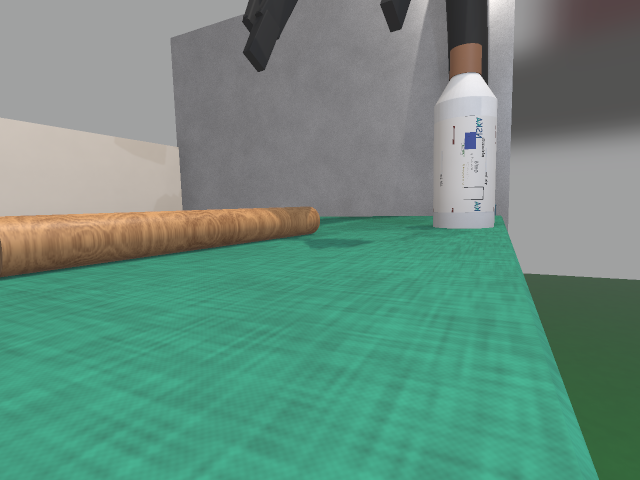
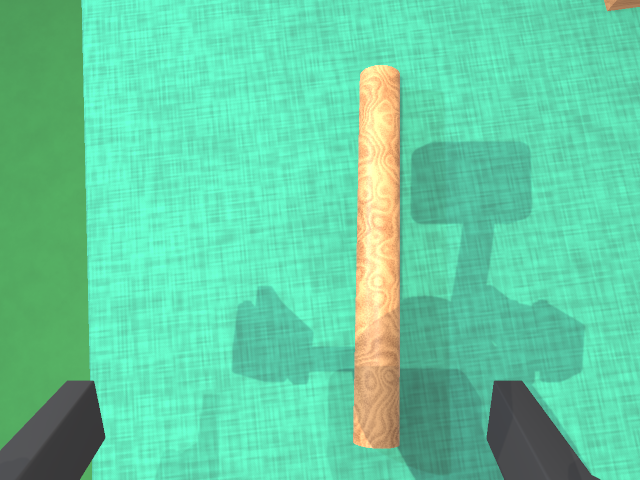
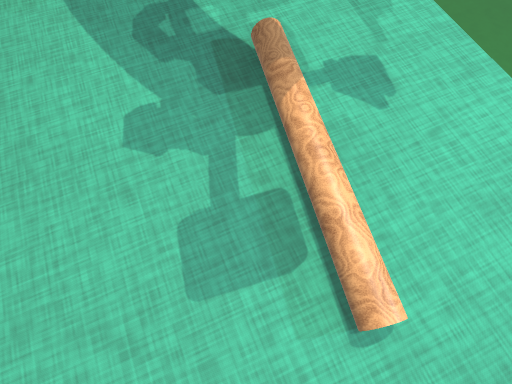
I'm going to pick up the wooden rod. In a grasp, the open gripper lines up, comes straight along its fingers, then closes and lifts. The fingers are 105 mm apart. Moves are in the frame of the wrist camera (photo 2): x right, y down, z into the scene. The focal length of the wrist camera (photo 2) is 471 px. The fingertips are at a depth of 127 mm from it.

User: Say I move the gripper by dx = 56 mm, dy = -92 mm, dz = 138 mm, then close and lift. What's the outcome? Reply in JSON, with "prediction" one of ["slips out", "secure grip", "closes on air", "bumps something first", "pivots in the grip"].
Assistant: {"prediction": "secure grip"}

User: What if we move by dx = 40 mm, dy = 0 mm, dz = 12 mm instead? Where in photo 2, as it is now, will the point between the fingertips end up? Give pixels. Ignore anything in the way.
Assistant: (432, 396)

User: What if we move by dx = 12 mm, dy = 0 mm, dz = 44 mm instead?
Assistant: (333, 366)

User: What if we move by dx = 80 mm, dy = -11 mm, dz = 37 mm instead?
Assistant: (530, 340)
